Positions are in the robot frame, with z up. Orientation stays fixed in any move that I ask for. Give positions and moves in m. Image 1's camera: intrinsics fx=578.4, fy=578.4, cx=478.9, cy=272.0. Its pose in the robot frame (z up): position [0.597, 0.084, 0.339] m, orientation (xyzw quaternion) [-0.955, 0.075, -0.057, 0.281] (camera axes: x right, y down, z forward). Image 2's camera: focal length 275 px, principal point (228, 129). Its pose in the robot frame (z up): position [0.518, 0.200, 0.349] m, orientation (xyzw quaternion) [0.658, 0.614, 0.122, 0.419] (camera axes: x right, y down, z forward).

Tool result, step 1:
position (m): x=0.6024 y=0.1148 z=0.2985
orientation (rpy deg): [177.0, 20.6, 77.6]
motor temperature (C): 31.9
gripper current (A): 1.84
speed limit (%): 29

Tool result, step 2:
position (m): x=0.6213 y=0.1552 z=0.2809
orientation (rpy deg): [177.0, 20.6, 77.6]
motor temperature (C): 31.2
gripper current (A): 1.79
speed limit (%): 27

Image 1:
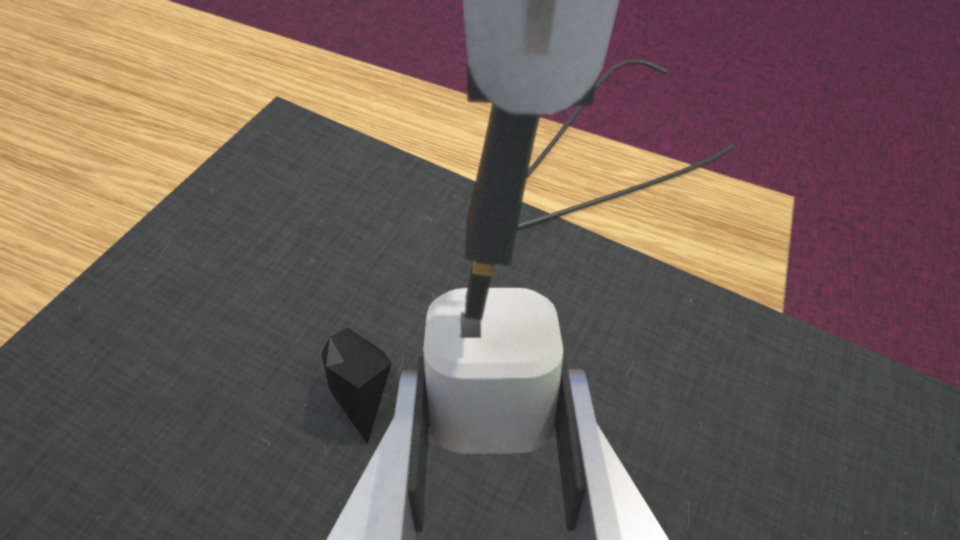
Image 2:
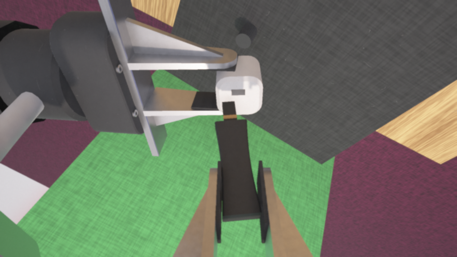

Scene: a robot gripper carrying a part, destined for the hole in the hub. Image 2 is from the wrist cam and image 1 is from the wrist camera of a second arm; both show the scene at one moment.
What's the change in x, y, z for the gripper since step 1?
x=0.0189 y=0.0404 z=-0.0176
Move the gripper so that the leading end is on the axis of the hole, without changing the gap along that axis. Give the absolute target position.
x=0.6217 y=0.1607 z=0.2788
